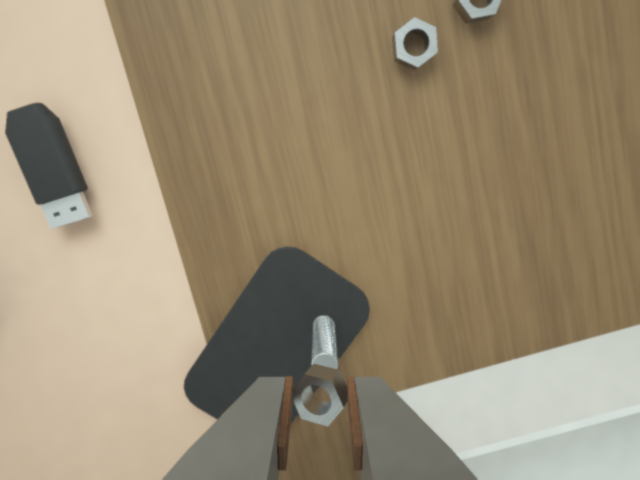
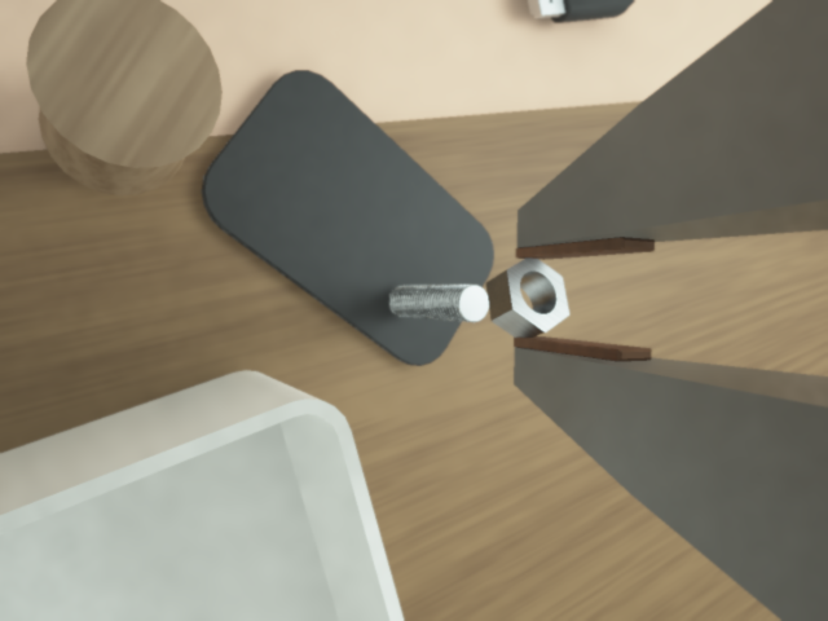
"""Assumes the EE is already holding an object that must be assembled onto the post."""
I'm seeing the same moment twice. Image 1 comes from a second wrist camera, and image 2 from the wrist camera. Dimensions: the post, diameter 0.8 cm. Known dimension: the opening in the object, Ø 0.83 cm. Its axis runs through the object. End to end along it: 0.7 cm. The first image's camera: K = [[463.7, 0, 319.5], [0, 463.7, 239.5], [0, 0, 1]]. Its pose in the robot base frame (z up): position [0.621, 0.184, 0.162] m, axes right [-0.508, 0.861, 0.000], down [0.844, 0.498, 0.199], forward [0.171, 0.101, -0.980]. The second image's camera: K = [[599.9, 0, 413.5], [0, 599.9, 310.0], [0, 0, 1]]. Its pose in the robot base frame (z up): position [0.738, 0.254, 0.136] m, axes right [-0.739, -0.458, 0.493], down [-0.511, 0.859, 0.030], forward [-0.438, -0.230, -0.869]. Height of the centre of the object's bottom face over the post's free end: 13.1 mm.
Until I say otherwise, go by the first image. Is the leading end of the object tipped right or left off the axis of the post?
Right

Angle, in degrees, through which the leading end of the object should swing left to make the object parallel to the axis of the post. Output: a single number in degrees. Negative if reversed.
+21

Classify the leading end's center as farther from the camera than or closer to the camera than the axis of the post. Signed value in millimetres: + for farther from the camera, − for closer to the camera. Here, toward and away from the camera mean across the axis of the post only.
0.0
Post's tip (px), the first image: (324, 365)
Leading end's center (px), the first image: (325, 387)
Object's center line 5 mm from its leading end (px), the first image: (318, 396)
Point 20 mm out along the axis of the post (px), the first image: (325, 401)
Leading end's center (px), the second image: (515, 305)
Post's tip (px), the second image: (474, 303)
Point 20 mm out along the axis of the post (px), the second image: (540, 305)
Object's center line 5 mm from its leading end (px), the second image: (532, 295)
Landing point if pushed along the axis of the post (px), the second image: (474, 303)
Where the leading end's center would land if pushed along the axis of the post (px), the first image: (324, 365)
